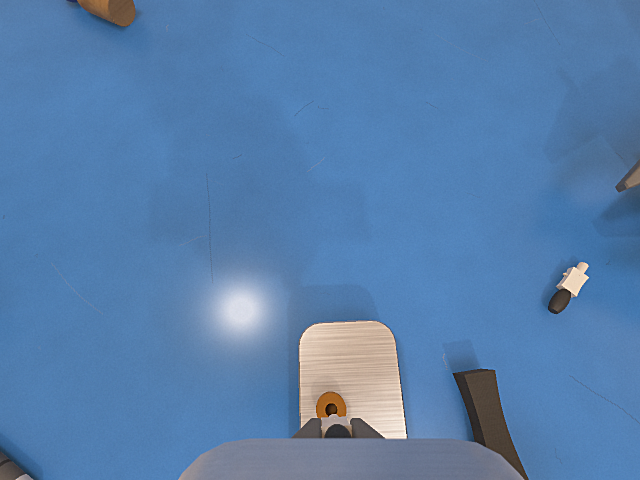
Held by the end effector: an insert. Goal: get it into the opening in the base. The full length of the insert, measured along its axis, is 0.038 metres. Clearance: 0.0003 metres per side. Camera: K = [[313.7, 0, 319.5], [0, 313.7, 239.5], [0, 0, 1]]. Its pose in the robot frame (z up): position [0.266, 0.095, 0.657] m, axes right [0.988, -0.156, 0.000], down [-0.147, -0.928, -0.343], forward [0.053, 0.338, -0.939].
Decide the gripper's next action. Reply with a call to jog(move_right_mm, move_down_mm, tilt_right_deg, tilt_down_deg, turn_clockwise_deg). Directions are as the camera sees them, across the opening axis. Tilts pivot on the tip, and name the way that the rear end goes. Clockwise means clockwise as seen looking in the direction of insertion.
jog(-0.2, -0.2, 0, 0, 0)
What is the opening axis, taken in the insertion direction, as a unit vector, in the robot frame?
[0.00, 0.00, -1.00]
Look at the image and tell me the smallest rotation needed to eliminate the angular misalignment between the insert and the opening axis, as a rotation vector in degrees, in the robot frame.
[0, 0, 0]
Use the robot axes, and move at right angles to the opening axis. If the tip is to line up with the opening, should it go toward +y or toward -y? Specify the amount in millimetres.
+y, 0.3 mm
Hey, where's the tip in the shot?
(333, 420)
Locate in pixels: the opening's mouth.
(331, 410)
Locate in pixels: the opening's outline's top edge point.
(331, 403)
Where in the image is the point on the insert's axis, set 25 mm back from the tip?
(337, 437)
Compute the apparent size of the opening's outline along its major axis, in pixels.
14 px
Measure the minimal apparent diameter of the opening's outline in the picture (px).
12 px
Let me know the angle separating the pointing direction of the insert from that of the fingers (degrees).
20°
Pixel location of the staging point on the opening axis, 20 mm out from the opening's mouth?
(333, 418)
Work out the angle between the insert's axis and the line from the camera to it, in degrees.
10°
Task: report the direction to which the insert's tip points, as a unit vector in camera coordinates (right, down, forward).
[0.00, 0.34, 0.94]
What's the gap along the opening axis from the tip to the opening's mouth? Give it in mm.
Hard to tell when looking along the axis: about 11 to 28 mm. A look from the side would help.
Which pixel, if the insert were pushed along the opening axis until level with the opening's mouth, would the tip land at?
(331, 410)
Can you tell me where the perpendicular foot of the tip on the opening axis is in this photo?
(333, 420)
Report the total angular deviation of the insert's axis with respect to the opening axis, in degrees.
0°
